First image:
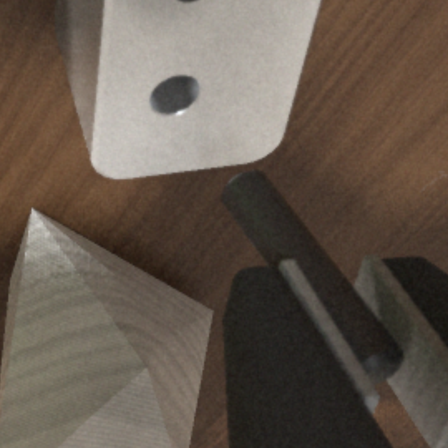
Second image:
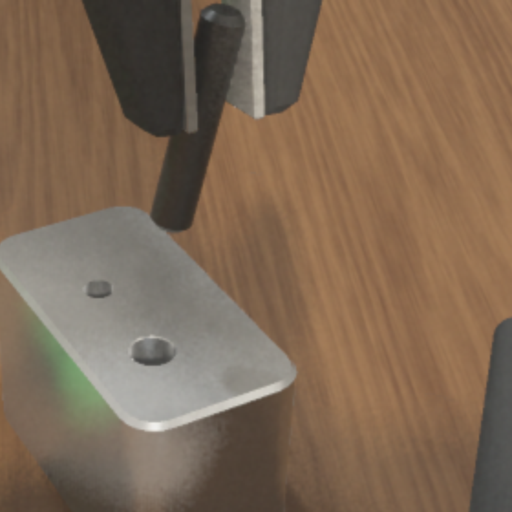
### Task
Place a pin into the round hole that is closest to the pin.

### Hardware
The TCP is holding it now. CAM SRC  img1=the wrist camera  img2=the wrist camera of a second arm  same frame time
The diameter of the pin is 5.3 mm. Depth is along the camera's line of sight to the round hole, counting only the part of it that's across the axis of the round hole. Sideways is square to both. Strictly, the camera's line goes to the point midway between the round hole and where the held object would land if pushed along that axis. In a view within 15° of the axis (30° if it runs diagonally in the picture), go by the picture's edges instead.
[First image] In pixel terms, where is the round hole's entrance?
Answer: (175, 96)
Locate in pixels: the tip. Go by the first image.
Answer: (240, 183)
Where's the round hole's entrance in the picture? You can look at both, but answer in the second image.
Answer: (152, 350)
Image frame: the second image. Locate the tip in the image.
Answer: (169, 225)
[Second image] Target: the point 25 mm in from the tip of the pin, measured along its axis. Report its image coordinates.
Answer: (219, 31)
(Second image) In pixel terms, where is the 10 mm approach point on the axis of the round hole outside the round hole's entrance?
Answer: (153, 287)
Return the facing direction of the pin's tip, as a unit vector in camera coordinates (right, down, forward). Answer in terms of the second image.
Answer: [-0.21, 0.78, 0.59]
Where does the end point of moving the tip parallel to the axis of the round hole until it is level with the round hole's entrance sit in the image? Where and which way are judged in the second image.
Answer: (167, 339)
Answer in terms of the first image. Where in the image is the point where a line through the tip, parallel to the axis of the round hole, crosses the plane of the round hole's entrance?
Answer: (200, 85)
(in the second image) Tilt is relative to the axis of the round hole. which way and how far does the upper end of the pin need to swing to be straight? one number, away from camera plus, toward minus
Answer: -5°
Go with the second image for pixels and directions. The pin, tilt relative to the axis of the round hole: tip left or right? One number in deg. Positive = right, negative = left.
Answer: -12
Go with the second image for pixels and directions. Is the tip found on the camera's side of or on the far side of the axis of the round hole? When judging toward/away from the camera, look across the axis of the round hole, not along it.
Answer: far side
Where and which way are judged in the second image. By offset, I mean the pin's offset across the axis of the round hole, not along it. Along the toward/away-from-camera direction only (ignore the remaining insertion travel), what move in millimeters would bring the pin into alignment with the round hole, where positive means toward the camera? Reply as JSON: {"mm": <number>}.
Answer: {"mm": 2.4}
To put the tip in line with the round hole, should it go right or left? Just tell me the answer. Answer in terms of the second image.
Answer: left
